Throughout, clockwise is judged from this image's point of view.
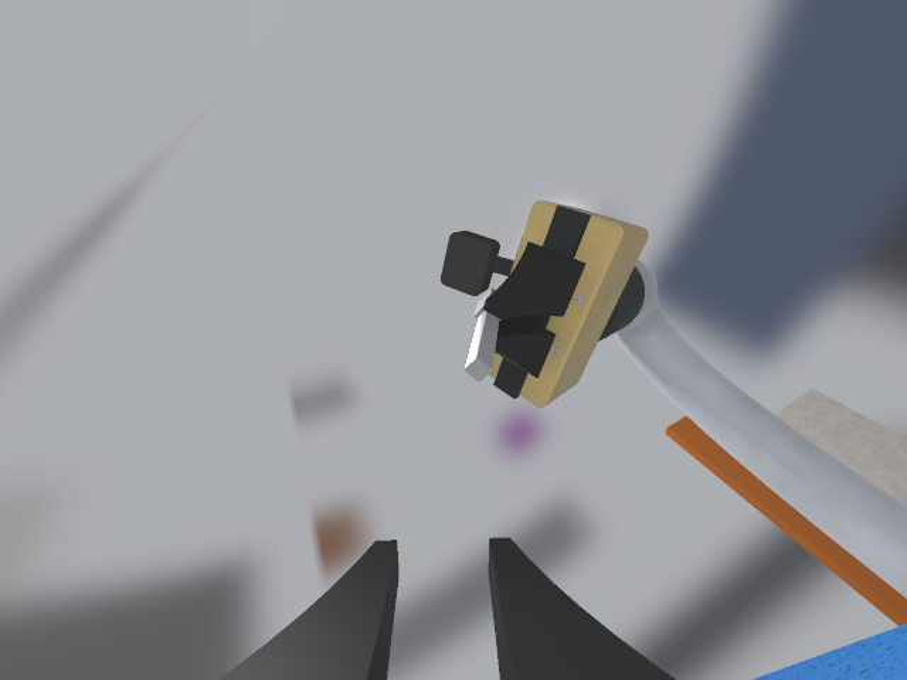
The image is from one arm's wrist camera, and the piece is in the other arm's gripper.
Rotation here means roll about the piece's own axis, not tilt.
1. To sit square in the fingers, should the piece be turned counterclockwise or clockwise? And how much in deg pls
Counterclockwise, 27°

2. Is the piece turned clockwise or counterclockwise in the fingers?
Clockwise
